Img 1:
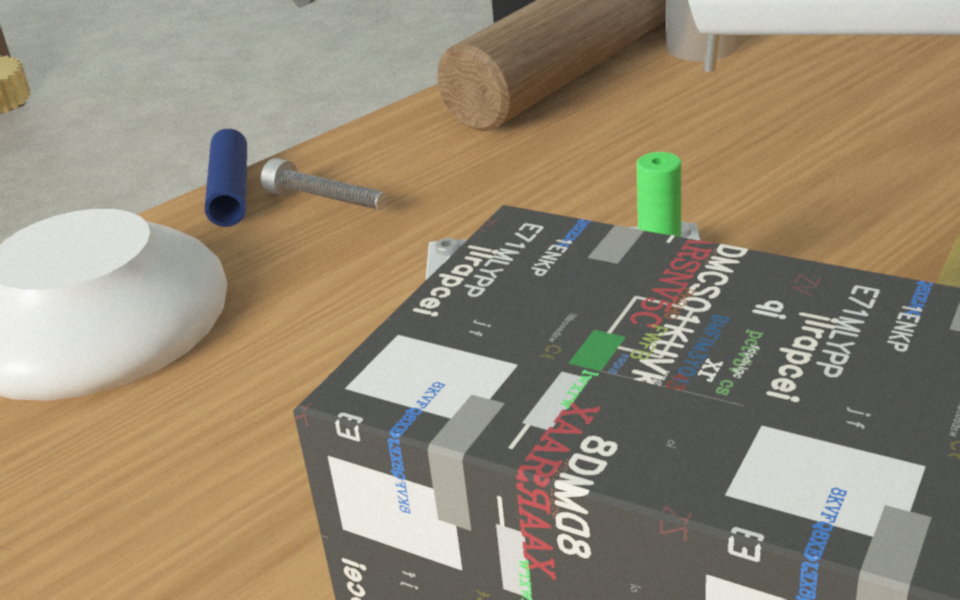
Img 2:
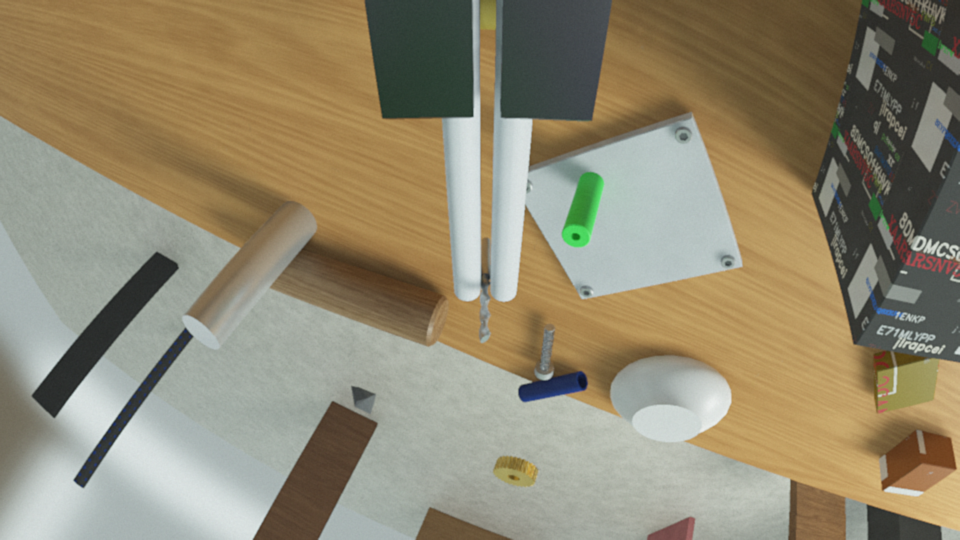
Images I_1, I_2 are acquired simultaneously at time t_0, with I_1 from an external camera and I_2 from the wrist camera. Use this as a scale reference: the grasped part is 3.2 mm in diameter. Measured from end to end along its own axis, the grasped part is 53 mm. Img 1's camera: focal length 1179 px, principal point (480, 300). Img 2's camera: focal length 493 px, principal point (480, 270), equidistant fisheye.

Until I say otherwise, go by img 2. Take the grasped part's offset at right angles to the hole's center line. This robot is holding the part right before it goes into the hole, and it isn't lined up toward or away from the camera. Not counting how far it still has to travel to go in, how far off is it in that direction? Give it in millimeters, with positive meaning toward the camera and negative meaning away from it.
-7.2 mm
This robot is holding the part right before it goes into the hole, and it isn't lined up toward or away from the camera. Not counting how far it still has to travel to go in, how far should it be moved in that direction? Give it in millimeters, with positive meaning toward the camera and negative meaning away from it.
+7.2 mm
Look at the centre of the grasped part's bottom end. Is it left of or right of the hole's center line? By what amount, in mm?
left, 28.7 mm
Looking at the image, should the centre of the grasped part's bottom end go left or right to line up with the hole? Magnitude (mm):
right, 28.7 mm
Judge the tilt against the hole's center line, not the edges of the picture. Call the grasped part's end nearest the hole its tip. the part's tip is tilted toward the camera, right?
no
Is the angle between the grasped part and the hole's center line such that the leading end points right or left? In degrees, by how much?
left, 14 degrees
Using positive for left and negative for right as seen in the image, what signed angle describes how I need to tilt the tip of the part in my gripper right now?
-14°
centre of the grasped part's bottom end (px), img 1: (709, 68)
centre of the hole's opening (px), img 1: (659, 161)
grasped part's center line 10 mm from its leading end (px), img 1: (712, 38)
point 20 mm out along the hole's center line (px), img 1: (658, 82)
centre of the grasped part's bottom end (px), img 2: (485, 240)
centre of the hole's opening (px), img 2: (575, 236)
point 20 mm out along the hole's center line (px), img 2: (564, 274)
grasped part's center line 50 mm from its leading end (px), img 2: (484, 332)
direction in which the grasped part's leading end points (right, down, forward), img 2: [0.02, -0.53, 0.85]
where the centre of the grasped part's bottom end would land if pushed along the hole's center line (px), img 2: (496, 220)
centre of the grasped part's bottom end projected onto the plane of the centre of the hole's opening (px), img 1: (708, 112)
